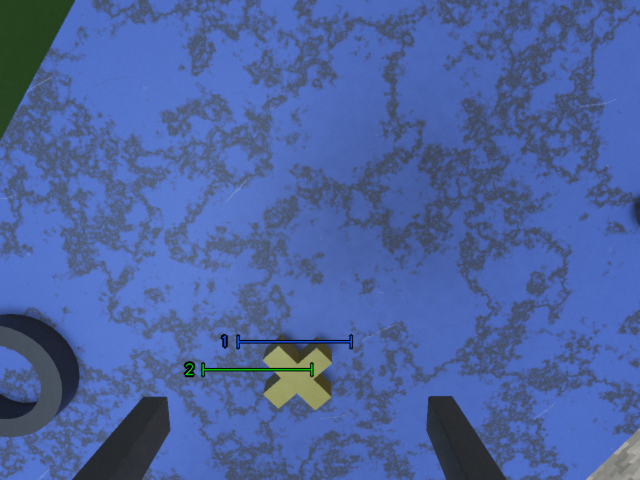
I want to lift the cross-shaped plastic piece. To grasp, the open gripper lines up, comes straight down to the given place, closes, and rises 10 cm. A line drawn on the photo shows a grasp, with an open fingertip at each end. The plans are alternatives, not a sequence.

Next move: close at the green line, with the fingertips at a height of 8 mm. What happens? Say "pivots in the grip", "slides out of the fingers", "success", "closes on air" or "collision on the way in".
collision on the way in

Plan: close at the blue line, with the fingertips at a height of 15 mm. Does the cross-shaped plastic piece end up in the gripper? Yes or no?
No
